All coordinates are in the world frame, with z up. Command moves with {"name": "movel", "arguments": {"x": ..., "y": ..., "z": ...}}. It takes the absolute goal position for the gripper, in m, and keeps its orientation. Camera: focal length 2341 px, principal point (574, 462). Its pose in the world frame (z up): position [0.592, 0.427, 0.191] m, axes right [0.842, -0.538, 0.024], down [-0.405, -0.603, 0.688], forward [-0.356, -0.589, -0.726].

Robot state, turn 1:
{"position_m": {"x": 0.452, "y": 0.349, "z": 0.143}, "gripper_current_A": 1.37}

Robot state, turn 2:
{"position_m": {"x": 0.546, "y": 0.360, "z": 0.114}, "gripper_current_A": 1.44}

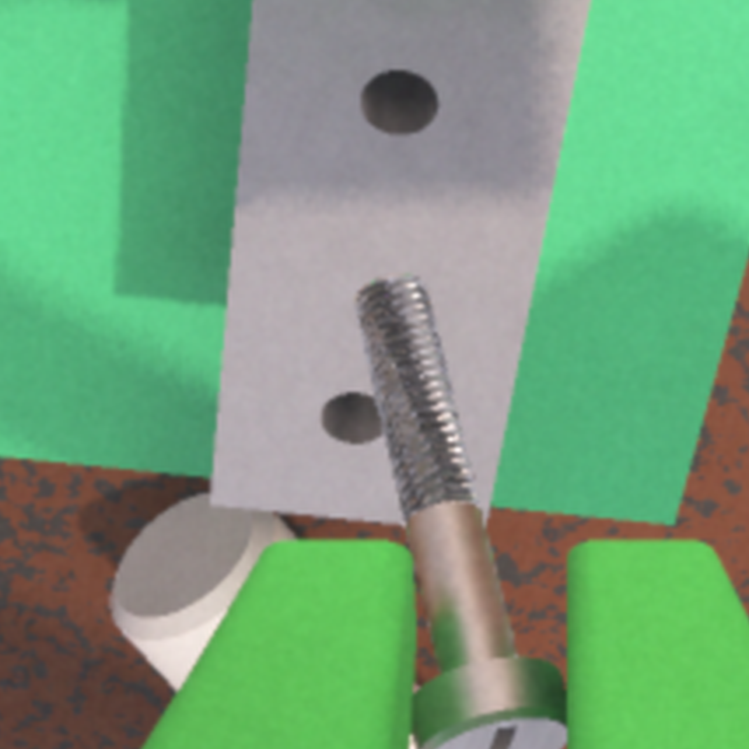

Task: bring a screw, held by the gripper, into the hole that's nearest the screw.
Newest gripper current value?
1.44 A
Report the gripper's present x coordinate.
0.546 m
